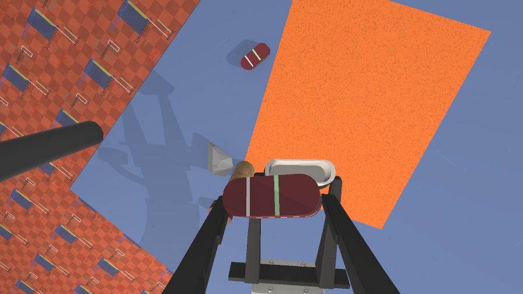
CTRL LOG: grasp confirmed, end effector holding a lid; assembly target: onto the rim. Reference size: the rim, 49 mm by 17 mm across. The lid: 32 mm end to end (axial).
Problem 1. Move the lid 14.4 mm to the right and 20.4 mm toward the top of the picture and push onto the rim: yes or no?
No. Tilt the lid's back end 12 degrees to the right and 6 degrees toward the bottom of the picture, pivoting on its leading end. Turn it 3 degrees clockwise, as seen from its back end. Then make that move, and push it straight on.

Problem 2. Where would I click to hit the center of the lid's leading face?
(280, 201)

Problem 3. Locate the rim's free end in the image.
(299, 171)

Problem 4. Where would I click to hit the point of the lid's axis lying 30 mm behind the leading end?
(269, 195)

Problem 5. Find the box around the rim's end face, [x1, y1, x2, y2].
[265, 159, 335, 183]

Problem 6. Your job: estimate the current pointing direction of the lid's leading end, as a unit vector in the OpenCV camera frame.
[0.26, 0.31, 0.91]

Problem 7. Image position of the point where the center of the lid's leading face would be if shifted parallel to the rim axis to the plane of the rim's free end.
(279, 201)
